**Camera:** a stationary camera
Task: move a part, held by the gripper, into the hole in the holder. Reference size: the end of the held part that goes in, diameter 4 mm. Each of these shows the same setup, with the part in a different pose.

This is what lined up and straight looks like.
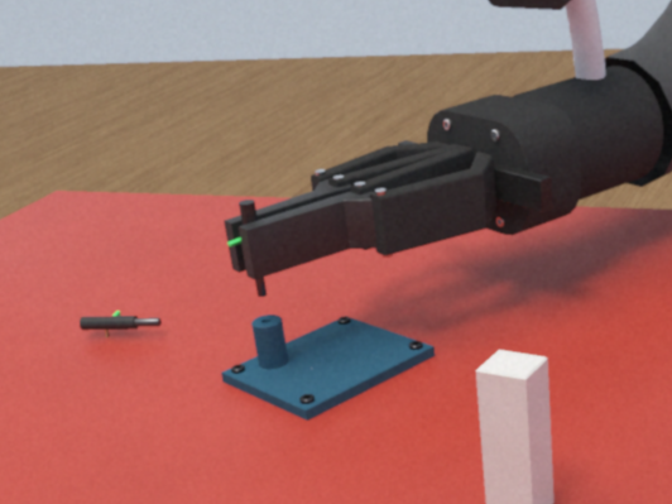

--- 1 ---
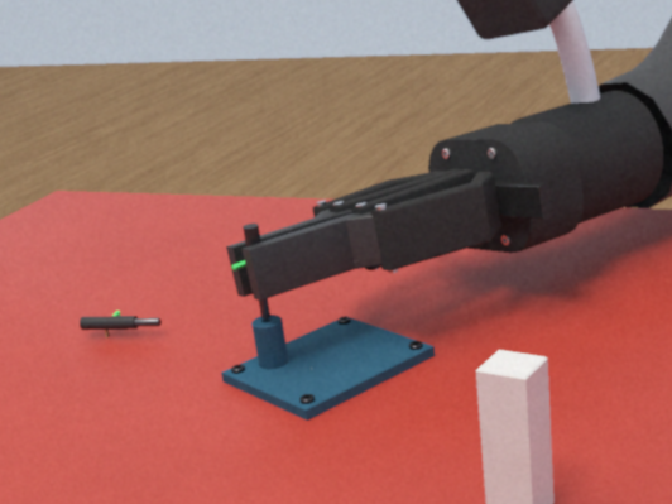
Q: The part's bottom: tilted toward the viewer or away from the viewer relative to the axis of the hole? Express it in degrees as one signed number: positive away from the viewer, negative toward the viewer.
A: 0.0
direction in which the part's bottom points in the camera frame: [0.12, 0.87, 0.48]

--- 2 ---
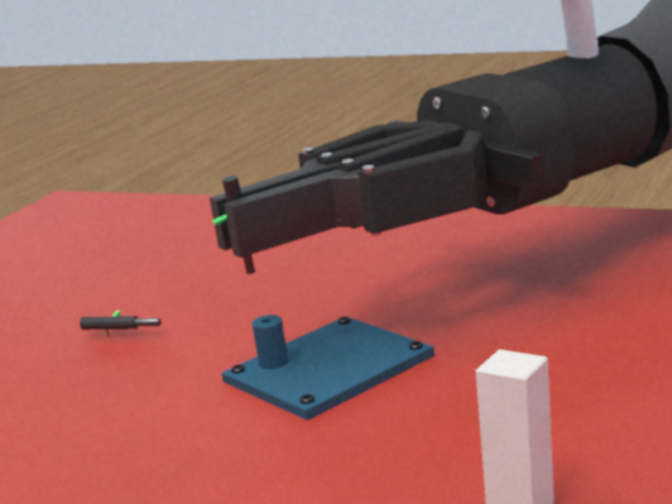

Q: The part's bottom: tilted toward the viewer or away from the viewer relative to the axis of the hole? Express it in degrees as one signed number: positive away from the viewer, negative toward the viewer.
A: 1.5
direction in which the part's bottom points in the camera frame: [0.16, 0.85, 0.50]

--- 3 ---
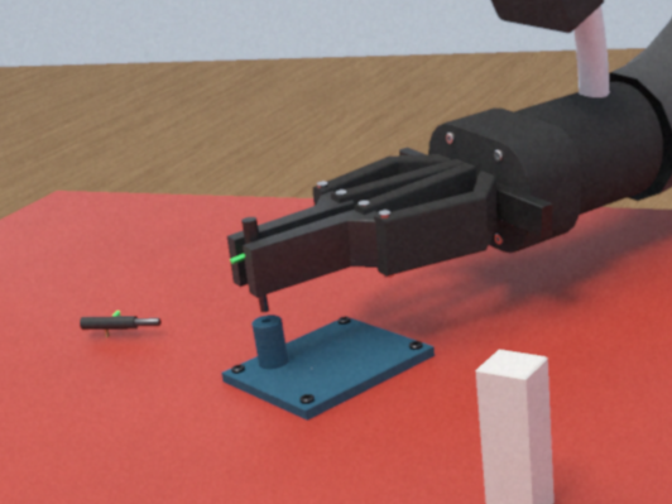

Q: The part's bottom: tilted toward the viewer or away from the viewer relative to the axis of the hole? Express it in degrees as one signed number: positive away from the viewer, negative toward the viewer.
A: 0.2
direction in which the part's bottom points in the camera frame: [0.12, 0.87, 0.48]

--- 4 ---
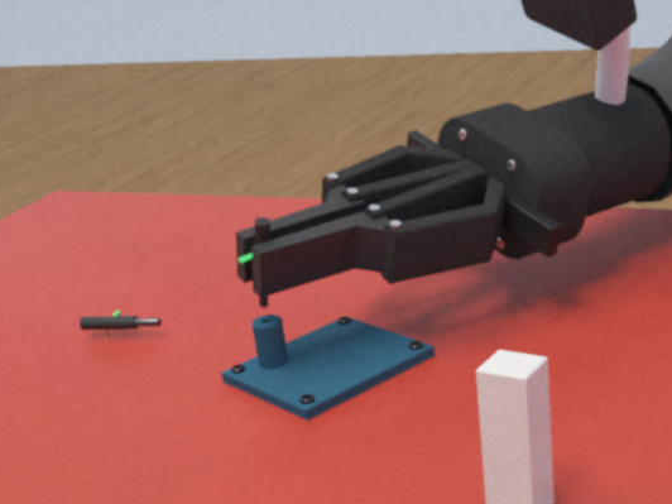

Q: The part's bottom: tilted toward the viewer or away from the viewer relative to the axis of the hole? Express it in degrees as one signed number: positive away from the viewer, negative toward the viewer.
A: 13.1
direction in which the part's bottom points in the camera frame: [-0.04, 0.76, 0.65]

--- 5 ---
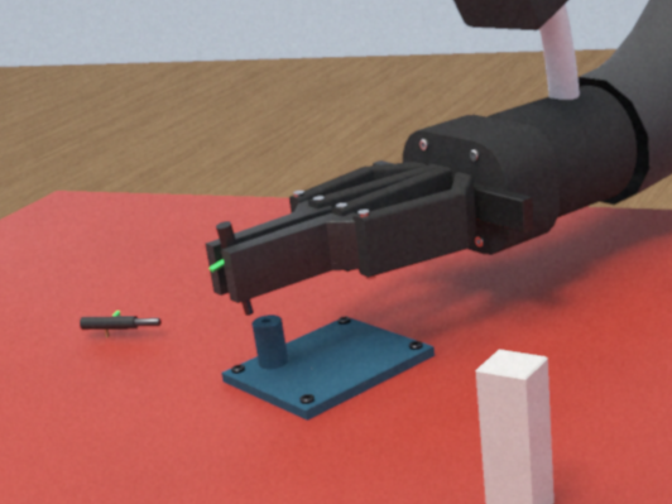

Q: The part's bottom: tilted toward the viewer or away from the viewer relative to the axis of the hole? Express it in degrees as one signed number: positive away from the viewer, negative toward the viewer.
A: 4.7
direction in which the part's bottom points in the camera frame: [0.20, 0.81, 0.55]
